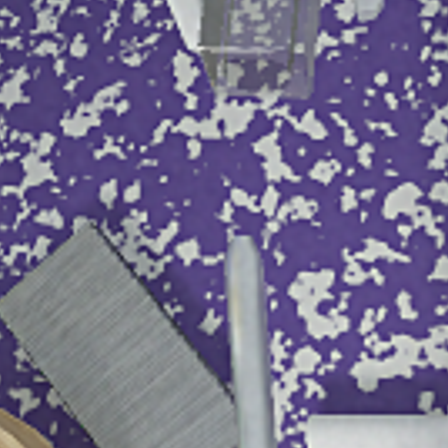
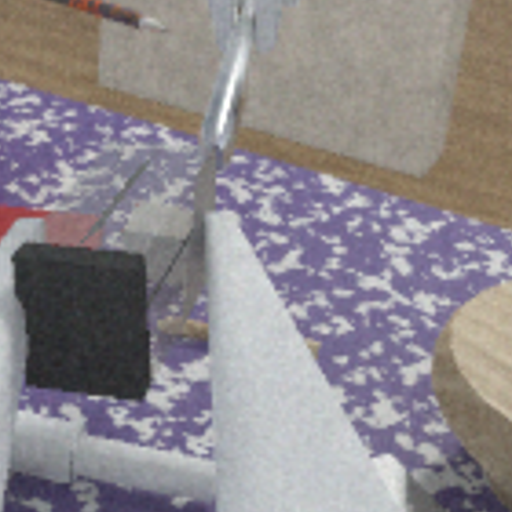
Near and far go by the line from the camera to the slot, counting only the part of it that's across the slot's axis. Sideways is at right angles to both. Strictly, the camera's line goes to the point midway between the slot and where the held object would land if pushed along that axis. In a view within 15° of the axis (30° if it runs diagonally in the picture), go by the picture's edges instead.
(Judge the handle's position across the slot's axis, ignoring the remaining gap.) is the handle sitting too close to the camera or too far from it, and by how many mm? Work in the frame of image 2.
too far from the camera, 3.7 mm

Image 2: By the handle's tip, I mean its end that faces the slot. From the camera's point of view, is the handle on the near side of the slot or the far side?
The far side.

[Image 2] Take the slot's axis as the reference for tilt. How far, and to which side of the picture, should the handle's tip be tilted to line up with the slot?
7.0° to the left

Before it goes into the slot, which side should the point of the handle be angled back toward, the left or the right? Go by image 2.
It should be angled back toward the left.

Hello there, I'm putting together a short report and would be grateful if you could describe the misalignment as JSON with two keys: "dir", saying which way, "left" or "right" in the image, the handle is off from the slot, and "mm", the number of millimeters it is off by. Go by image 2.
{"dir": "right", "mm": 2.7}

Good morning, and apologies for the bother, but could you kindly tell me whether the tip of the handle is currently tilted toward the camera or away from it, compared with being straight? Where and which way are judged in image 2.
Toward
